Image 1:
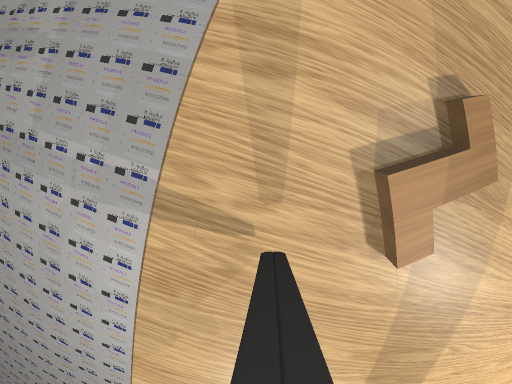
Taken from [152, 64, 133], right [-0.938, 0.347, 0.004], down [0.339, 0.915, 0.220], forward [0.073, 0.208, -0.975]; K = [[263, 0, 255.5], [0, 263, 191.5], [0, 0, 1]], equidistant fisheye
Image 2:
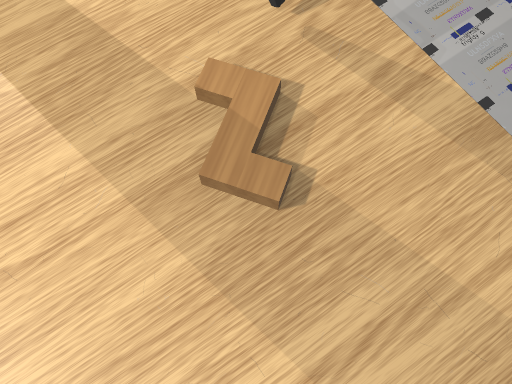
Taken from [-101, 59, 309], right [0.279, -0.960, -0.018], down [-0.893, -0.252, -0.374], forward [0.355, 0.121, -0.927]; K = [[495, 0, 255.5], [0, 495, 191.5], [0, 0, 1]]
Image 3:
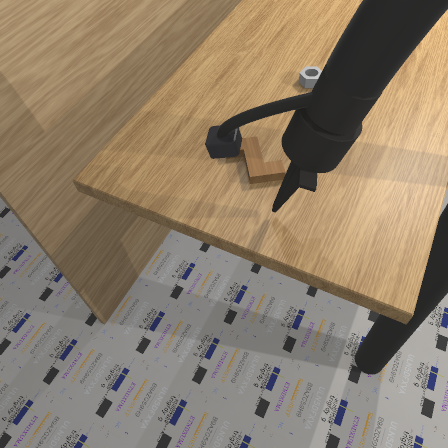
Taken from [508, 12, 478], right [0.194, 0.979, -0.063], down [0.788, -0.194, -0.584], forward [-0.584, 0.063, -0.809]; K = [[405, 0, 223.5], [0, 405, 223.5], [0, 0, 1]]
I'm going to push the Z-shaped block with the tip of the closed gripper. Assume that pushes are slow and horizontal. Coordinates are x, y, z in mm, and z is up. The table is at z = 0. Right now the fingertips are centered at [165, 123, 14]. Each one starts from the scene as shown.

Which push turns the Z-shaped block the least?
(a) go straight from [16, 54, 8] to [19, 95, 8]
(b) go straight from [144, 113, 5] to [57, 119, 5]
(b)

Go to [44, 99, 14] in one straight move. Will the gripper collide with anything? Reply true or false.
true

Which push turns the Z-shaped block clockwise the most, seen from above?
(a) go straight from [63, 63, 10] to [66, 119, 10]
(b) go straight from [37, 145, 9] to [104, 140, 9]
(b)

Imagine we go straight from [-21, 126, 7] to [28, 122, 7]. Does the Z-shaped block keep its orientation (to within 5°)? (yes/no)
yes

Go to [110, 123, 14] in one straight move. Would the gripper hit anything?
No
